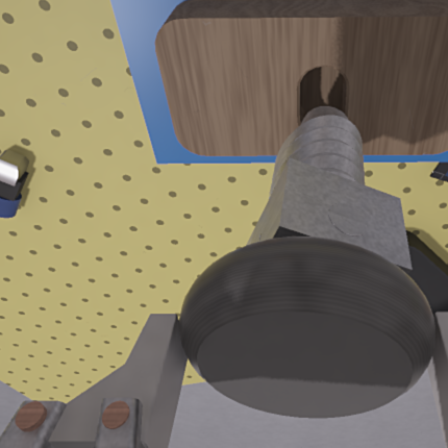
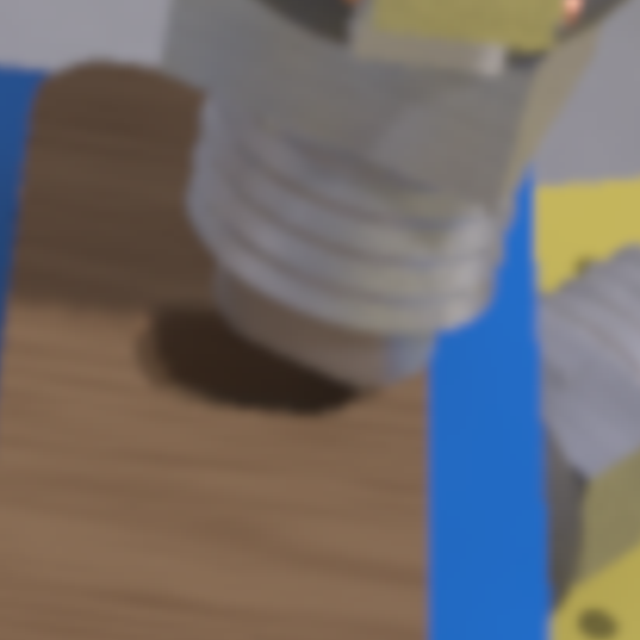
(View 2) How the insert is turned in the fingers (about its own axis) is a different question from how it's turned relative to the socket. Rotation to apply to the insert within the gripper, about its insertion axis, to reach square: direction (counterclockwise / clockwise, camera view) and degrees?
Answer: counterclockwise, 23°
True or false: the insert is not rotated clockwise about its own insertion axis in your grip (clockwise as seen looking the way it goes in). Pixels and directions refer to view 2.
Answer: False
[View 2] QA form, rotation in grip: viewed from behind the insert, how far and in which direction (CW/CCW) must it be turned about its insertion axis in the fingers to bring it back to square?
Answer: 23° CCW
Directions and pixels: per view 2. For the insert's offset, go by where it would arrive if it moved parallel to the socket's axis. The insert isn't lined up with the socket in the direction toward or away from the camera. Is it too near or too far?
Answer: Too near
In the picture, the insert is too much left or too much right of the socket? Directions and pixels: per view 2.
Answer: Too much right
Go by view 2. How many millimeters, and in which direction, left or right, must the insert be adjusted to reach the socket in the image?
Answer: 8.3 mm, left
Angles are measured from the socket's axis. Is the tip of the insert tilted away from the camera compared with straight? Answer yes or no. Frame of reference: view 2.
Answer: yes
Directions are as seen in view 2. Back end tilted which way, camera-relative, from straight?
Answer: Toward the camera.
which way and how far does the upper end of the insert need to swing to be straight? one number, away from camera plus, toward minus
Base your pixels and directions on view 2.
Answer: +4°
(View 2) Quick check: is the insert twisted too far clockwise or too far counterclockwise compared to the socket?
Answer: clockwise
